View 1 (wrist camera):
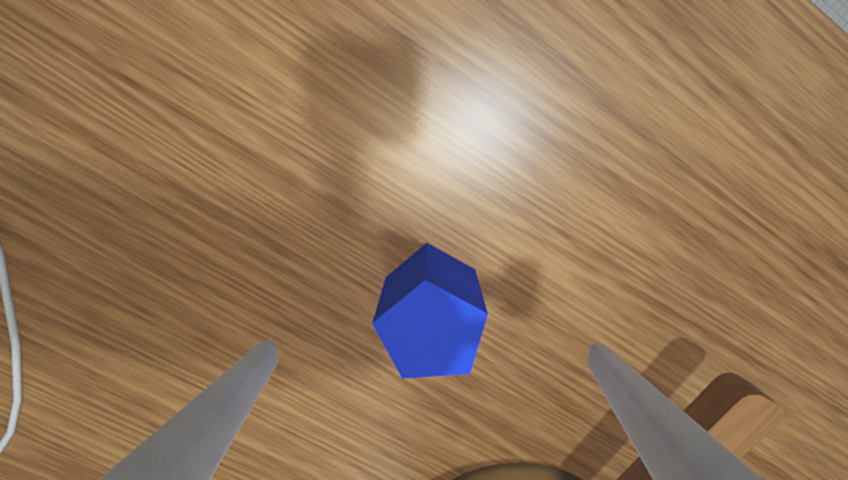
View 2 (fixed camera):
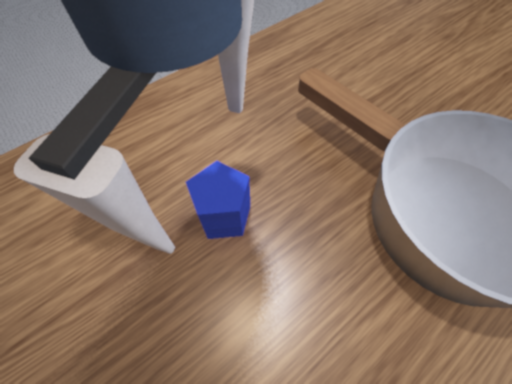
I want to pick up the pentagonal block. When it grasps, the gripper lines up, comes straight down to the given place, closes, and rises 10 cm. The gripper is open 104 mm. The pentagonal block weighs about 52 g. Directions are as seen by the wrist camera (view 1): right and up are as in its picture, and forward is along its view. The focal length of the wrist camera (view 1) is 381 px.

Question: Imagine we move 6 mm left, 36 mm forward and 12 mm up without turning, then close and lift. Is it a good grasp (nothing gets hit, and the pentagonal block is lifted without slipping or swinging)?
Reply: Yes.

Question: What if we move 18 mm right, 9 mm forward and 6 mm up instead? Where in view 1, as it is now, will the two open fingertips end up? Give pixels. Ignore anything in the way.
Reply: (336, 329) and (629, 331)

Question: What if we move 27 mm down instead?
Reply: (276, 432) and (588, 436)

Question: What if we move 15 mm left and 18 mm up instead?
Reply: (230, 298) and (542, 300)

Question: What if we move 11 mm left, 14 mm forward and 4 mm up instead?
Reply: (262, 330) and (543, 332)

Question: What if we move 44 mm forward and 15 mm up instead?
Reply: (314, 290) and (546, 291)

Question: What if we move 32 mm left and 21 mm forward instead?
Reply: (215, 336) and (481, 338)

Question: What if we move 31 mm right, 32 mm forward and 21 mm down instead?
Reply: (379, 379) and (628, 382)

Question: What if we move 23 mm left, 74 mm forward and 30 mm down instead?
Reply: (287, 367) and (484, 369)
